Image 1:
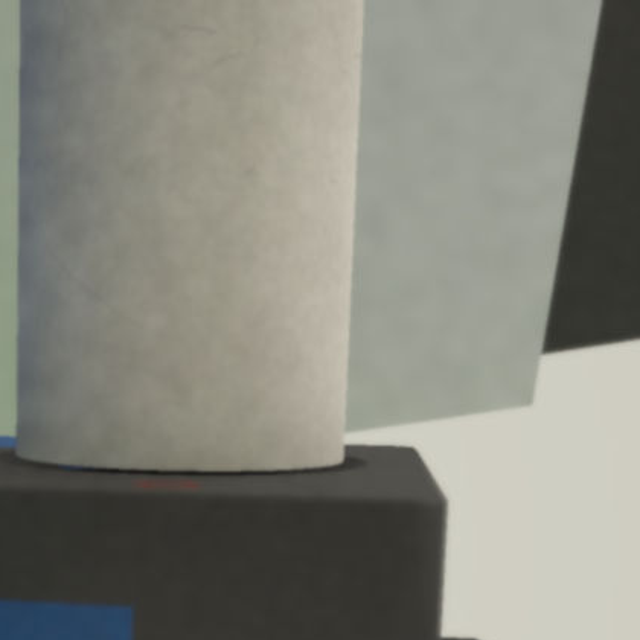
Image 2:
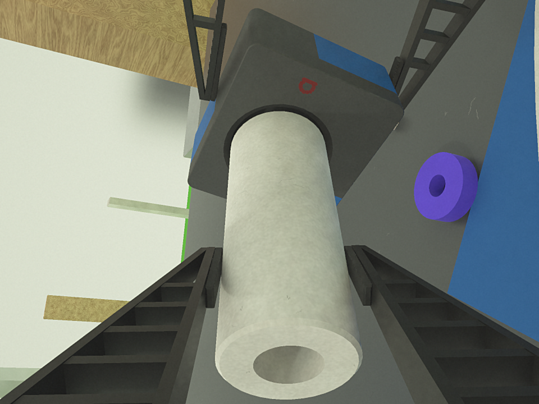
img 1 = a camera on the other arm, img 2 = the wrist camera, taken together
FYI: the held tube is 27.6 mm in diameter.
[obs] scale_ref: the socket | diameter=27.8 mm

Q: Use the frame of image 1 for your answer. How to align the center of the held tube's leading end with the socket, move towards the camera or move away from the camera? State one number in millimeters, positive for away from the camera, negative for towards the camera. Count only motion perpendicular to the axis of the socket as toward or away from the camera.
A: 0.1
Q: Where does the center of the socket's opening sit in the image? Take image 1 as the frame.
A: (177,458)
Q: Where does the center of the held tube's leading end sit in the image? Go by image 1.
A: (177,455)
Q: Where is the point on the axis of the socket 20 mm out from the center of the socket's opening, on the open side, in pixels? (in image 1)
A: (182,217)
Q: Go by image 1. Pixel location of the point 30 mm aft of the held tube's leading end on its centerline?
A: (187,89)
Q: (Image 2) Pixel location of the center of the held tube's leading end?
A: (278,152)
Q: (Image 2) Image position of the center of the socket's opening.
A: (278,152)
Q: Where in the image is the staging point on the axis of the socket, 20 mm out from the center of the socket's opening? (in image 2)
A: (280,197)
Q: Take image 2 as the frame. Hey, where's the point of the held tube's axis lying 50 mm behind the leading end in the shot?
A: (285,288)
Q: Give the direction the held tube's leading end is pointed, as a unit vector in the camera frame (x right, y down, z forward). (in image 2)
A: [-0.02, -0.66, 0.75]
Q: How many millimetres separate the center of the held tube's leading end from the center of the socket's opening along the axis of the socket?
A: 0.2 mm
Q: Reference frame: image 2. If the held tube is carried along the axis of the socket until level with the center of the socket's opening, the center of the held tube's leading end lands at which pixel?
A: (278,152)
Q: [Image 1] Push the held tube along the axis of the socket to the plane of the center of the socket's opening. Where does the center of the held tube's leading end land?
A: (177,458)
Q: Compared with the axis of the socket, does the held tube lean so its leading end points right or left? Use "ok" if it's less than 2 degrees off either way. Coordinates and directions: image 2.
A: ok
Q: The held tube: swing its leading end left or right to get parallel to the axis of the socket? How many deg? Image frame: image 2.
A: 0 degrees
